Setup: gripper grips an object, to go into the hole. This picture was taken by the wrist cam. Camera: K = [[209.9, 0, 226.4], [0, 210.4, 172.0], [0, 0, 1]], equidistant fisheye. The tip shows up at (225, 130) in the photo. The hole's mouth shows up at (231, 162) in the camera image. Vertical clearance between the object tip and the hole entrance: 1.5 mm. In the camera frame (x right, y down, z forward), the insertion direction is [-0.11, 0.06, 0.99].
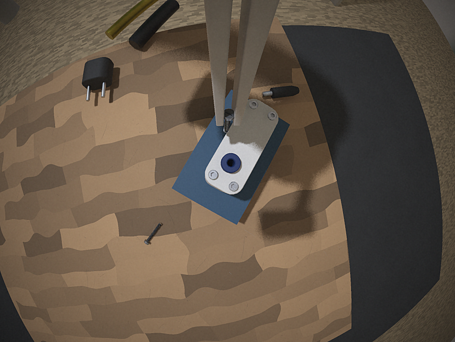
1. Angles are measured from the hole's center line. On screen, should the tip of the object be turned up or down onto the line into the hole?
up
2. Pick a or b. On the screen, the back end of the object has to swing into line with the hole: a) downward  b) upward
a
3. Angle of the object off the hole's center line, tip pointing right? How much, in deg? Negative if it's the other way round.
3
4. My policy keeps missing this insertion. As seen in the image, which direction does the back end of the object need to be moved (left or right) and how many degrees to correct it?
Right, 3 degrees
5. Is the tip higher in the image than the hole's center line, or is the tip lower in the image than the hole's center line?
Higher
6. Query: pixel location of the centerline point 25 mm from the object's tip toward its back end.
(228, 113)
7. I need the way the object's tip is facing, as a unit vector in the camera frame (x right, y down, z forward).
[-0.06, 0.12, 0.99]
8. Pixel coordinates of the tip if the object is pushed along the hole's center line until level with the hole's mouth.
(225, 131)
